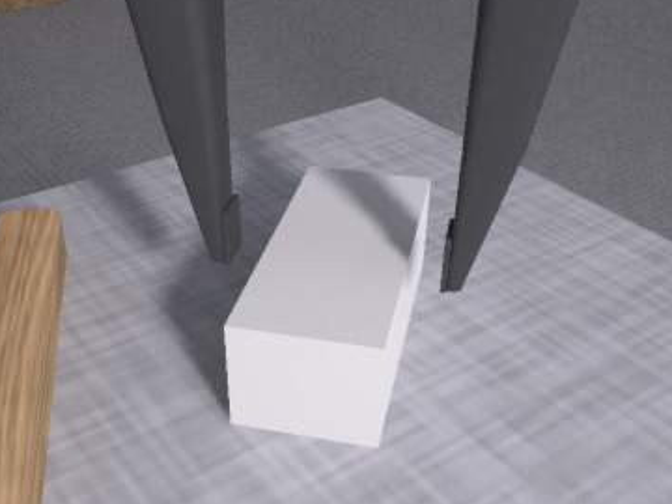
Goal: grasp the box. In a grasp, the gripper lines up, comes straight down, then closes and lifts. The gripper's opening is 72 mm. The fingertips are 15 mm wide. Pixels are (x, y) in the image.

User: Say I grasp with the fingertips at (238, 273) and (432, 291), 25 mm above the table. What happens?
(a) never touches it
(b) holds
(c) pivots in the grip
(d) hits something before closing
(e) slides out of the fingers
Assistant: b
